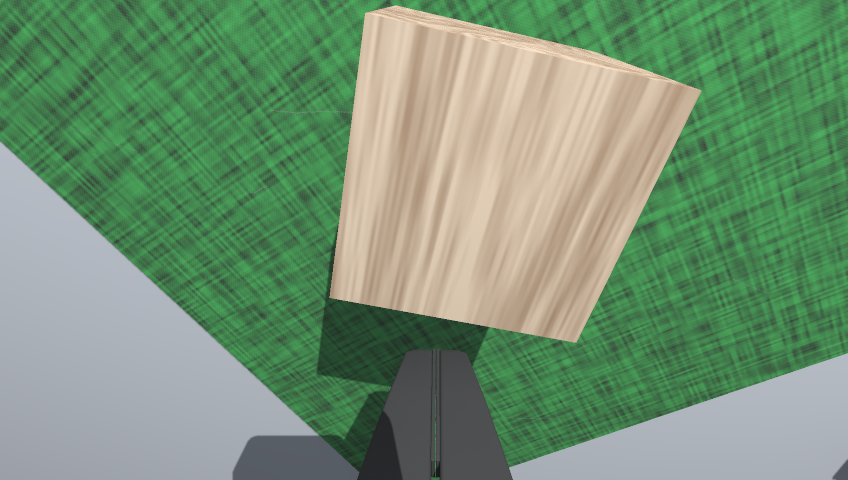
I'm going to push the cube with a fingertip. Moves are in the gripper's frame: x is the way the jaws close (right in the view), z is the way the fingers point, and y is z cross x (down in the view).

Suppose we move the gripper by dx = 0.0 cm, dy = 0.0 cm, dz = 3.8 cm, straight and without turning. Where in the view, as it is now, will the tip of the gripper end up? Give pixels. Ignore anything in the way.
[436, 278]

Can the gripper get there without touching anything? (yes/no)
yes

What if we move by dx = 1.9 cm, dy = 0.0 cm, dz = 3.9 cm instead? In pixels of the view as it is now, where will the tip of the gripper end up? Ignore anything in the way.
[490, 277]
